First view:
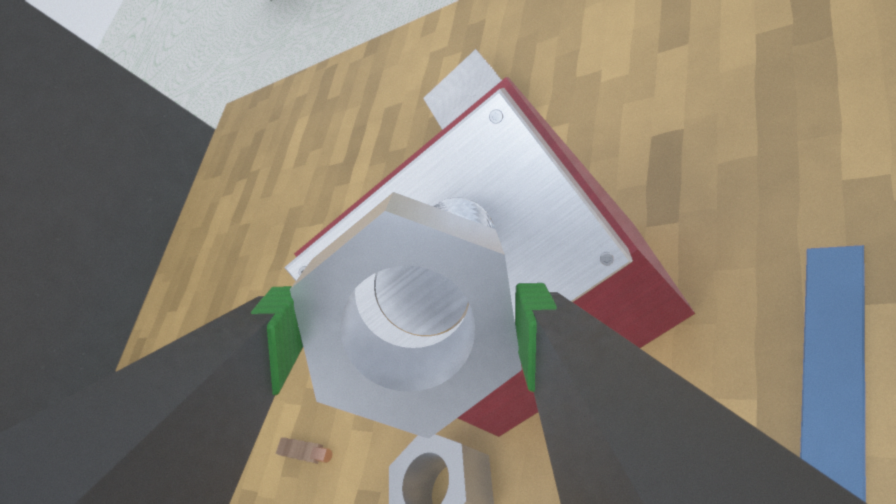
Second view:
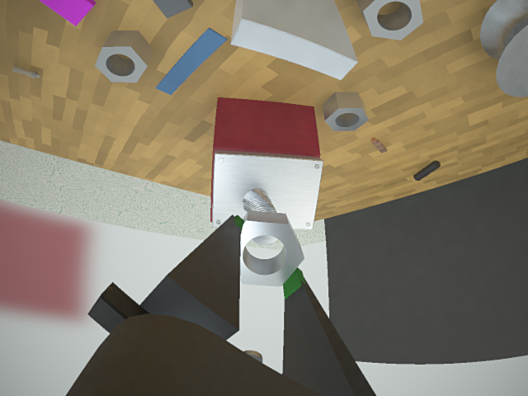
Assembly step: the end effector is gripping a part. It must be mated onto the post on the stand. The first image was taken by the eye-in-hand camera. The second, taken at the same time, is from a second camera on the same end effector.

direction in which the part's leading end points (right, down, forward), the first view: [-0.01, -0.25, 0.97]
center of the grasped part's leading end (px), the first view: (412,294)
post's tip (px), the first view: (421,290)
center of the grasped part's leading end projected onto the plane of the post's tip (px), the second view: (262,233)
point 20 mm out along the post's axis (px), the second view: (270,245)
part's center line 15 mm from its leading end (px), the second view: (264,251)
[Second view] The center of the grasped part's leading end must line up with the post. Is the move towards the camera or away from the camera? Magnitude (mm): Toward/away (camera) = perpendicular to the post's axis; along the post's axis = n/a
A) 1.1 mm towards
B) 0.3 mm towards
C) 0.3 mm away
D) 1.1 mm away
A
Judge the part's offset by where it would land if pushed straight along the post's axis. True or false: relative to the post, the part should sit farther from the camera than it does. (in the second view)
False
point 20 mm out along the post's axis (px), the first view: (401,323)
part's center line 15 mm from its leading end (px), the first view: (409,319)
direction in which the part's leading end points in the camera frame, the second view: [0.00, -0.23, 0.97]
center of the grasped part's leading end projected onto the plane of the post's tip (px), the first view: (423,278)
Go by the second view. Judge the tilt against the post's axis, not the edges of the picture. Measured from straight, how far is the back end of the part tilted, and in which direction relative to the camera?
8°, toward the camera
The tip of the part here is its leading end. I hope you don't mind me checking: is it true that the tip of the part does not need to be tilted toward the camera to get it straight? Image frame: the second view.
No
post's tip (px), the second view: (265,230)
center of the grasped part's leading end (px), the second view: (264,241)
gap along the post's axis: 11.4 mm
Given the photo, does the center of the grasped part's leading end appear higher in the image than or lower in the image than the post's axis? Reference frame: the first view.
higher
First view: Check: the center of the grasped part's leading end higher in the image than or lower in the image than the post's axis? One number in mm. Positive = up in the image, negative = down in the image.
3.1
